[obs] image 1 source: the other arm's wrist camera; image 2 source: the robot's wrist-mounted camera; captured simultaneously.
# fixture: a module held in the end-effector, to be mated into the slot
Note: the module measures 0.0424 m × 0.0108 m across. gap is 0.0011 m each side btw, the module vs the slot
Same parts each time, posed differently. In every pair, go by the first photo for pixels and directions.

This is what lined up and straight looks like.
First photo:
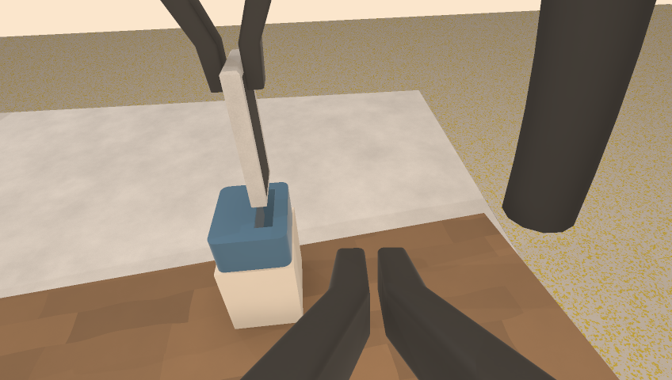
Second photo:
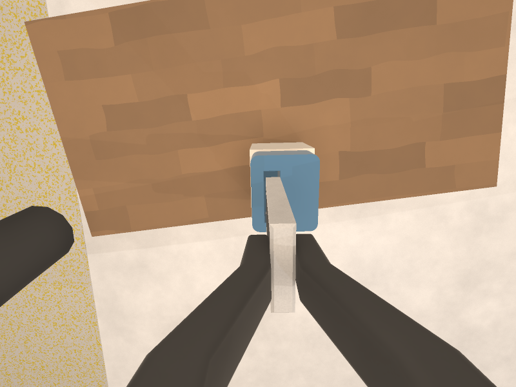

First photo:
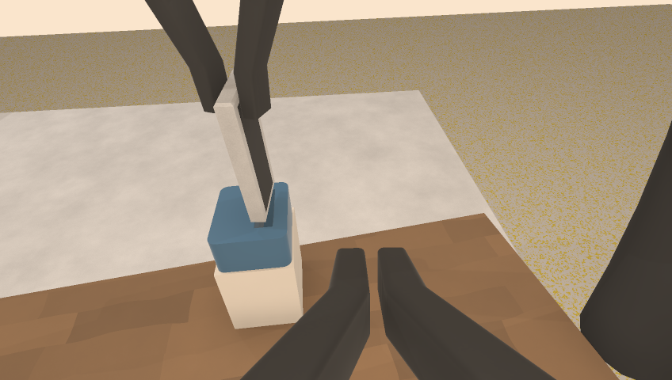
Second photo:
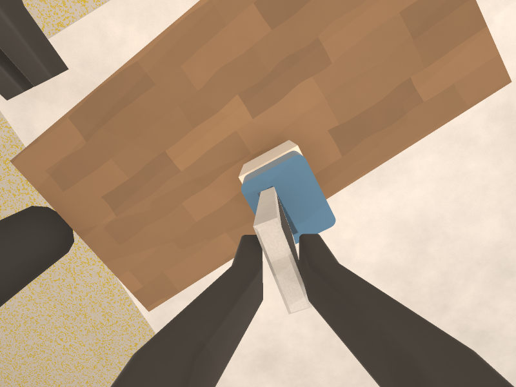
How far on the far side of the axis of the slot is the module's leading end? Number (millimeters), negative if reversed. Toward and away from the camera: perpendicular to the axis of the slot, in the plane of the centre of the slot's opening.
-2.6
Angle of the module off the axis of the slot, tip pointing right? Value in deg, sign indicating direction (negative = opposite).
+2
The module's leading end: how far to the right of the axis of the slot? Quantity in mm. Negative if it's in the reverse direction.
-0.4
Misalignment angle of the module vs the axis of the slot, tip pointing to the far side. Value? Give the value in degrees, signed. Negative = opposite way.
+6
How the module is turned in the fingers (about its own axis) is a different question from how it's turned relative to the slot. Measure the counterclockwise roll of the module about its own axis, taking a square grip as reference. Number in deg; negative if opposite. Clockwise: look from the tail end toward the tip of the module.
+20
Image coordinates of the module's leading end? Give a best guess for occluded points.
(263, 201)
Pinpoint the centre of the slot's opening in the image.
(265, 206)

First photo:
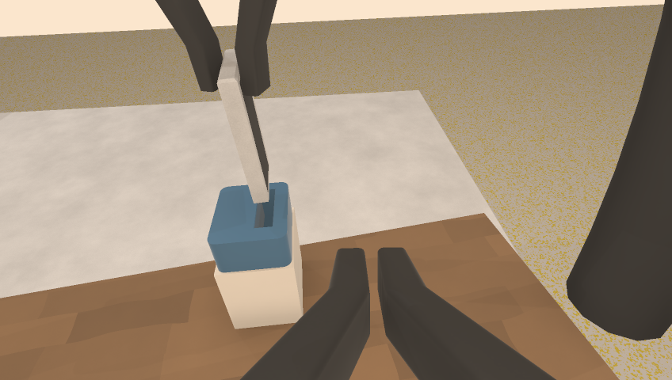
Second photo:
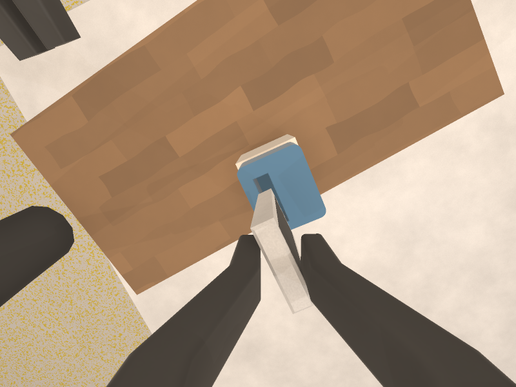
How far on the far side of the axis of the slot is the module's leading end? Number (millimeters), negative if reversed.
+7.9
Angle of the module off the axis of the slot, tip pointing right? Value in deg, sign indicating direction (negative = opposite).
+2
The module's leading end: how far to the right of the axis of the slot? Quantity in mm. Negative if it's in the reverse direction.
+1.3
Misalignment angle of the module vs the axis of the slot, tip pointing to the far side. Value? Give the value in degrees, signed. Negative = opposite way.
+6
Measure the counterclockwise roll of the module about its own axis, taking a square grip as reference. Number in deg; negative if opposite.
+24
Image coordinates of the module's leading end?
(262, 184)
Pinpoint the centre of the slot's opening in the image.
(265, 206)
